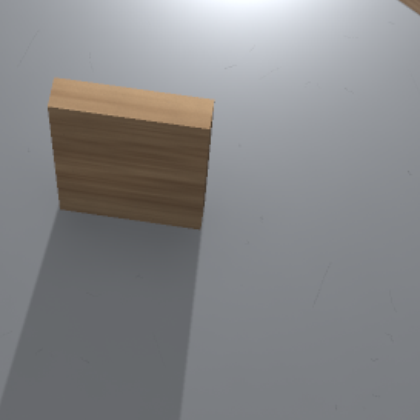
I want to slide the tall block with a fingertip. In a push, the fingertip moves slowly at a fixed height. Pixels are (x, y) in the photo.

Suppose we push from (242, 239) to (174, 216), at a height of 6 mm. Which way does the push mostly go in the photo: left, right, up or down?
left

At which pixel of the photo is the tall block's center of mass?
(131, 158)

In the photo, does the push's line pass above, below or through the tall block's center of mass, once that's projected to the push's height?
Through it

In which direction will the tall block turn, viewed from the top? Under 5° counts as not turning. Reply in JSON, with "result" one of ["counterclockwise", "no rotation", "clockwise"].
{"result": "no rotation"}
